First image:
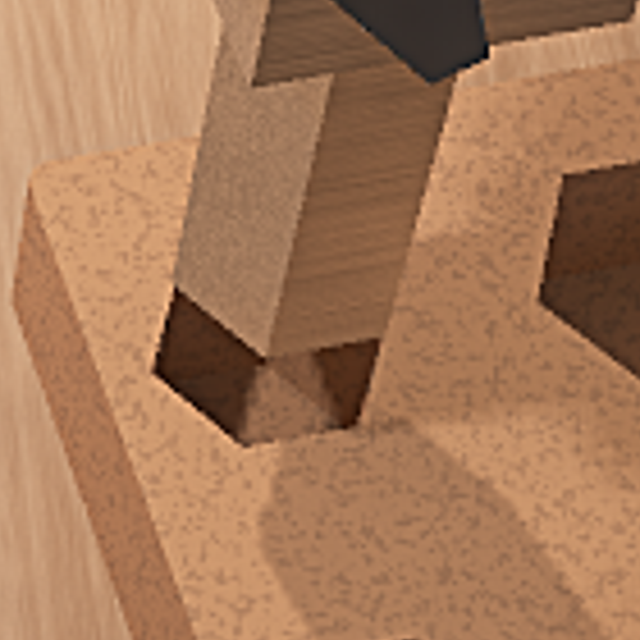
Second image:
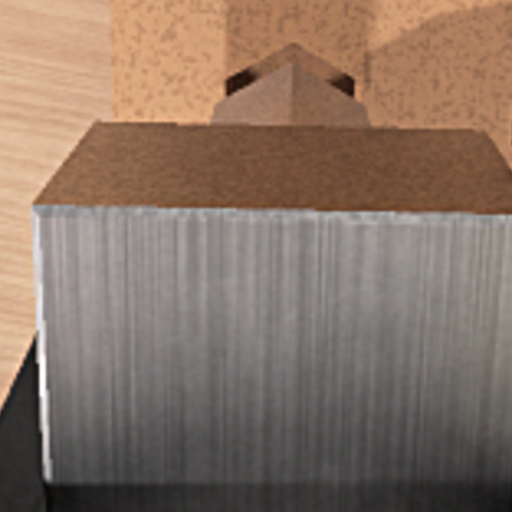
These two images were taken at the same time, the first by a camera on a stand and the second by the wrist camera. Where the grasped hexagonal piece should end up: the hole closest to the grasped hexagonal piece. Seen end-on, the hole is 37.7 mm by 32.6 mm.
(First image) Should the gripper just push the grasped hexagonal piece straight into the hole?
Yes. It's lined up and straight, so push it straight in.
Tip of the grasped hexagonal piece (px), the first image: (289, 261)
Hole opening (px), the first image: (268, 351)
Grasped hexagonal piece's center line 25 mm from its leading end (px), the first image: (314, 158)
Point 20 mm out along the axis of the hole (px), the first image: (286, 273)
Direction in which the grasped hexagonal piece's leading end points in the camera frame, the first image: [0.01, 0.62, 0.78]
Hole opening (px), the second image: (292, 120)
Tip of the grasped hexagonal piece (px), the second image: (290, 145)
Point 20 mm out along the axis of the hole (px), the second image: (291, 143)
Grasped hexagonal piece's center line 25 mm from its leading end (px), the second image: (289, 182)
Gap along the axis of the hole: 2.3 cm
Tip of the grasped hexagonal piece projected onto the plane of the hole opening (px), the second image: (291, 119)
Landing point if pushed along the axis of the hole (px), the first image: (268, 349)
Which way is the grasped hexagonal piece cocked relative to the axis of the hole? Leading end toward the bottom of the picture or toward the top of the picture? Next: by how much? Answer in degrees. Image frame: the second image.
0°
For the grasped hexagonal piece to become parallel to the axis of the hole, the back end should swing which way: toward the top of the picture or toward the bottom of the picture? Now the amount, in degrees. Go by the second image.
0°
